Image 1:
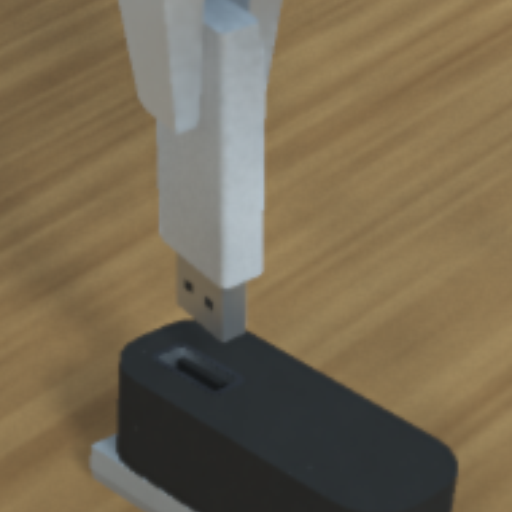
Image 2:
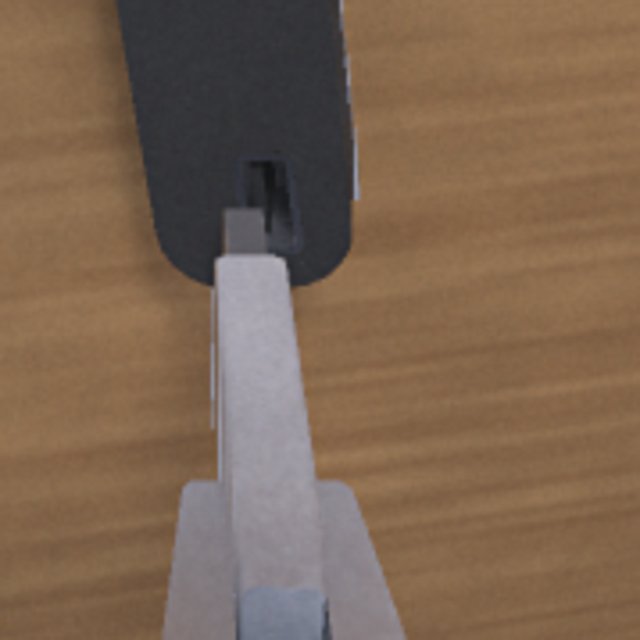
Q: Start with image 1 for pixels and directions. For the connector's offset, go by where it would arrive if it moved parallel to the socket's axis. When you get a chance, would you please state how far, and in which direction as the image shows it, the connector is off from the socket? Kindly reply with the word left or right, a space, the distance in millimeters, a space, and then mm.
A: right 1.5 mm

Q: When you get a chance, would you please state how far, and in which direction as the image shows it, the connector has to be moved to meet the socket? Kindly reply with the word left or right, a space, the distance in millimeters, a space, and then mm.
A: left 1.5 mm

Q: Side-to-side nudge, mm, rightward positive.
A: -1.5 mm

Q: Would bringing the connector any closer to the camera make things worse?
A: No

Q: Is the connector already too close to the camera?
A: No

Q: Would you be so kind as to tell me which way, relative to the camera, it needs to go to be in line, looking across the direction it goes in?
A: Toward the camera

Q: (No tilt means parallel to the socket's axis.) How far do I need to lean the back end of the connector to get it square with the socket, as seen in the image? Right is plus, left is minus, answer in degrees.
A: 3°

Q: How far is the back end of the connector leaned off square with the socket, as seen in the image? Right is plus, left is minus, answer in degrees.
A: -3°

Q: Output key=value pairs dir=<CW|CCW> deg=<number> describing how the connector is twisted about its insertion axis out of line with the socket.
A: dir=CW deg=8

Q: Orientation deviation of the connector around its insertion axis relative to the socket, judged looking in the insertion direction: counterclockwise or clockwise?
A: clockwise

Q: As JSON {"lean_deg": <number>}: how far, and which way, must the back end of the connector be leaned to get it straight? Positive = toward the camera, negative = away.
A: {"lean_deg": -8}

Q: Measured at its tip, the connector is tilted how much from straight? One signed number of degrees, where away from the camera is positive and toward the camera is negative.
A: +8°
